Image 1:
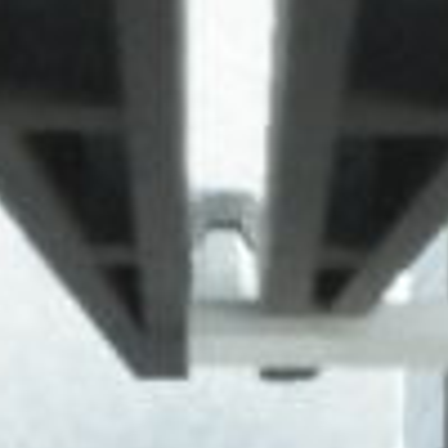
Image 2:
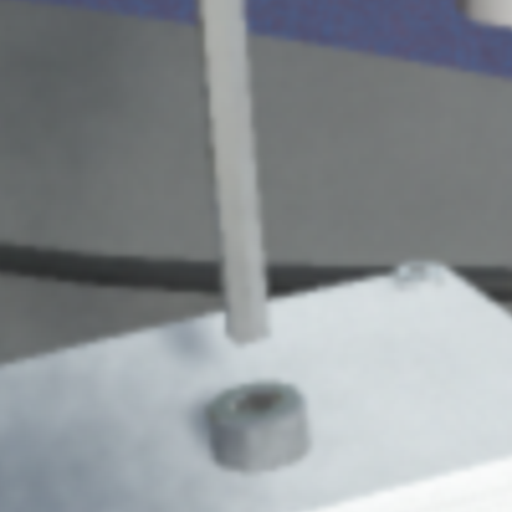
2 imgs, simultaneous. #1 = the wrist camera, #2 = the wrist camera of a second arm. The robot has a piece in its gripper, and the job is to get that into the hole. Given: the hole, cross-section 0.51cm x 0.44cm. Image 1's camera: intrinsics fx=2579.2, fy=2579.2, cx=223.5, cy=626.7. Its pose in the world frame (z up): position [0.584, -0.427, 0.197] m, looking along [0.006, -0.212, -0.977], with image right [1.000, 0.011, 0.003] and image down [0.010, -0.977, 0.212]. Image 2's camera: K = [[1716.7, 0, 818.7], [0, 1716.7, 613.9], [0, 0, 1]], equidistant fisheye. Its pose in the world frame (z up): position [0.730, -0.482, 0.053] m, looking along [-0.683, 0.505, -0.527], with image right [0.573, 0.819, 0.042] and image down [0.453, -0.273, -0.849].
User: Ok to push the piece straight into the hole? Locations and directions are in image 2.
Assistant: Yes. It's lined up and straight, so push it straight in.
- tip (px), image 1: (222, 254)
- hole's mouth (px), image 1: (223, 249)
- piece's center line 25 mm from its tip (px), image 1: (223, 280)
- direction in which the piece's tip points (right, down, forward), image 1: [0.00, -0.21, 0.98]
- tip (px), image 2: (248, 337)
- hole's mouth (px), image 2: (256, 401)
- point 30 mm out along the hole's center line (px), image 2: (226, 92)
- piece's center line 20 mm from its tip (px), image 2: (229, 130)
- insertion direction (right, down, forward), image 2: [-0.04, 0.85, 0.53]
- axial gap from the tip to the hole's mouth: 6.5 mm
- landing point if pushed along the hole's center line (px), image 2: (255, 400)
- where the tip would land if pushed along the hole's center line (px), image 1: (222, 249)
